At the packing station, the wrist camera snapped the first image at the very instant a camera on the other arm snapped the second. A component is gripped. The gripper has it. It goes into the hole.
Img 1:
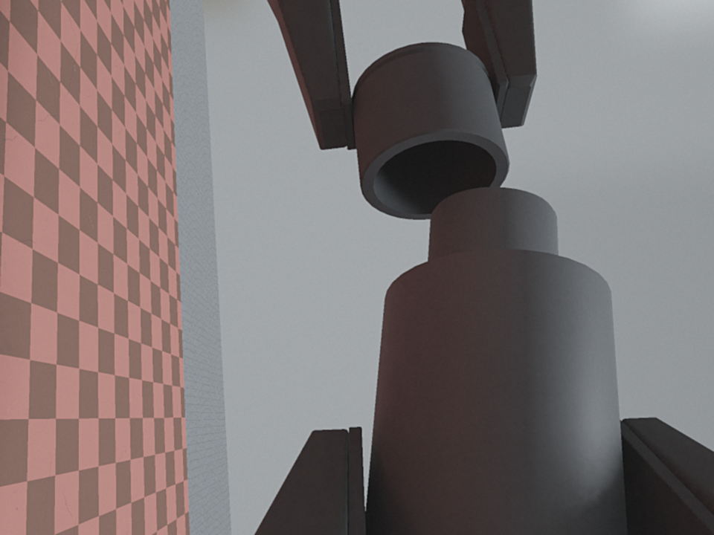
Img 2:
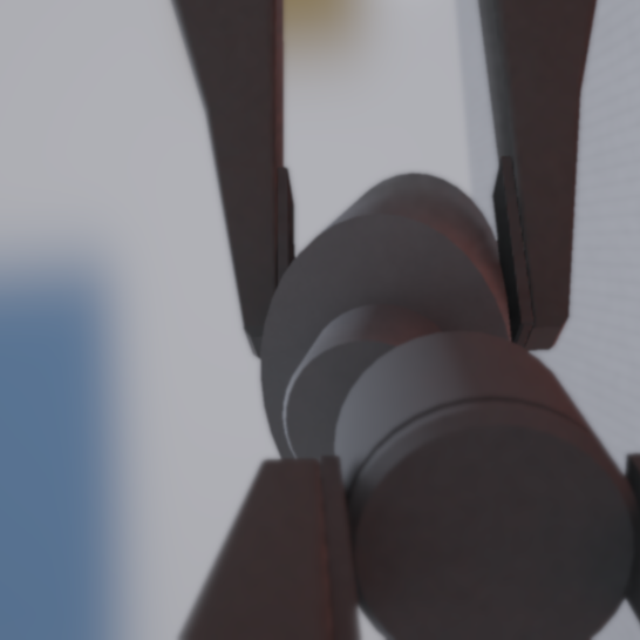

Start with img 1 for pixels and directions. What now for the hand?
Tilt the component's back end 11° to the right and 2° nearer to the camera, pivoting on its tip. Move the component 9.8 mm to the left and 3.4 mm nearer to the camera. Then slide it straight in.
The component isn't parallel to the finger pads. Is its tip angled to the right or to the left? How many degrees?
Right, 8°
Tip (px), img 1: x=492, y=217
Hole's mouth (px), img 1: x=434, y=180
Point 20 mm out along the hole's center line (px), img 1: x=449, y=266
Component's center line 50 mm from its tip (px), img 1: x=487, y=482
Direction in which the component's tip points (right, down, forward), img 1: [0.10, -0.92, 0.39]
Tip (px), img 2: x=368, y=423
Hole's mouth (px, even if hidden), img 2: x=455, y=445
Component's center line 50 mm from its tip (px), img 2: x=400, y=330
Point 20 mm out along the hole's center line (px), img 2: x=434, y=383
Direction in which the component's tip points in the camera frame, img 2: [-0.22, 0.14, -0.97]
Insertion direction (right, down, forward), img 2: [-0.03, 0.22, -0.98]
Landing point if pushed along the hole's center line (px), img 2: x=373, y=455
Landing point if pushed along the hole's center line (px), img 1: x=483, y=179
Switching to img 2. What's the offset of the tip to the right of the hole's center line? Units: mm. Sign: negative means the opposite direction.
-10.3
